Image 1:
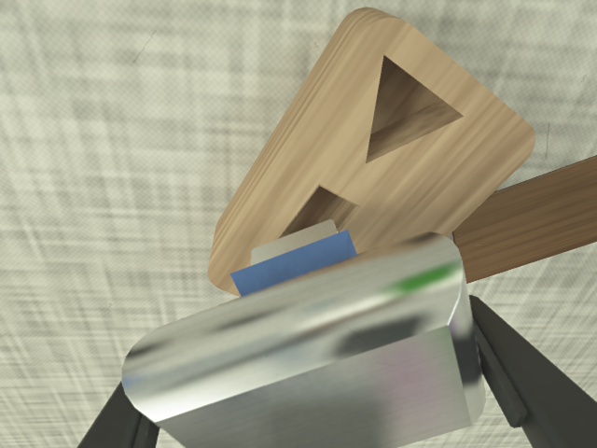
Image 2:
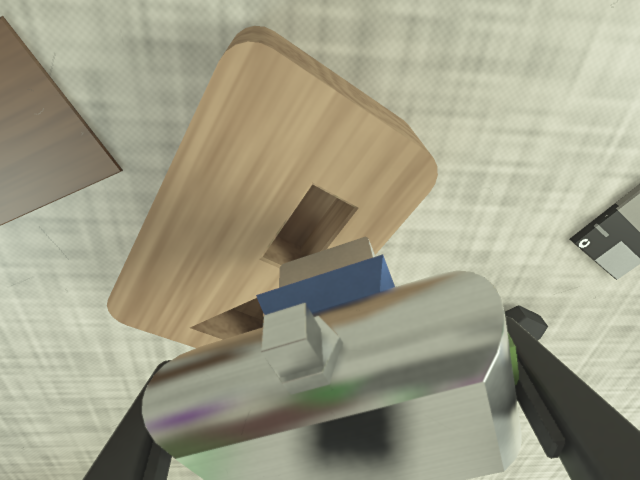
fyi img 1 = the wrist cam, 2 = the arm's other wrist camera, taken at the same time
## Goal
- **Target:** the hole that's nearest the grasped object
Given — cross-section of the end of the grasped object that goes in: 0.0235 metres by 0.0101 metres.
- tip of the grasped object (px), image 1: (298, 246)
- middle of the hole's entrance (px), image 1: (312, 230)
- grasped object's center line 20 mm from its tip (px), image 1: (306, 297)
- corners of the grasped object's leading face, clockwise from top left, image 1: (253, 248), (330, 219), (341, 245), (268, 272)
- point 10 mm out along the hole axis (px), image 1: (316, 250)
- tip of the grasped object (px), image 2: (329, 263)
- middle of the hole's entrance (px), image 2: (307, 234)
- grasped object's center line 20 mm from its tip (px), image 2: (336, 323)
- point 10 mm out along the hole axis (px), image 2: (309, 256)
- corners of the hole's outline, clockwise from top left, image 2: (312, 185), (355, 208), (302, 276), (262, 258)
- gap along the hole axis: 10.7 mm
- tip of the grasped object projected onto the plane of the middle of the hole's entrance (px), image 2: (326, 240)
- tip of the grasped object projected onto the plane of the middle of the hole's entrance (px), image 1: (295, 224)

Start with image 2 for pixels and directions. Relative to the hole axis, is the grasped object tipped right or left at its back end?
left

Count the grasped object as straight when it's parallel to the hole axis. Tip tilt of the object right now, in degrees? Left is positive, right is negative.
-1.6°

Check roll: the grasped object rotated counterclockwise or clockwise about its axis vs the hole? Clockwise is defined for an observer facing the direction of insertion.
clockwise

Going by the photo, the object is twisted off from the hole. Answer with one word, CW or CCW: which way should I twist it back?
CCW

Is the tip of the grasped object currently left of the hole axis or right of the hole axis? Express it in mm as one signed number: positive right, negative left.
5.0

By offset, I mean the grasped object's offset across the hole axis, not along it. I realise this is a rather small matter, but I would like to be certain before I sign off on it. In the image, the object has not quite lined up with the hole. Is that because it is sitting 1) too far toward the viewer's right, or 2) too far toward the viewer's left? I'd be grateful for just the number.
1

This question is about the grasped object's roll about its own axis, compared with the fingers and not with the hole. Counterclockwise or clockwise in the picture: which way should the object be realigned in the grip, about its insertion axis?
clockwise

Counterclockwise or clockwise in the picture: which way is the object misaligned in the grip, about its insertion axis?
counterclockwise

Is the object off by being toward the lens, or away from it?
Away from the lens, 2.7 mm.

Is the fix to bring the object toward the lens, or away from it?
Toward the lens, 2.7 mm.

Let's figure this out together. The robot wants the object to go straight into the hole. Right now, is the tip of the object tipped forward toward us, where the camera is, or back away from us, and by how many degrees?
Forward toward us, 2.0 degrees.

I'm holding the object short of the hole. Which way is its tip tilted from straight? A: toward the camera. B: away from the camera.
A
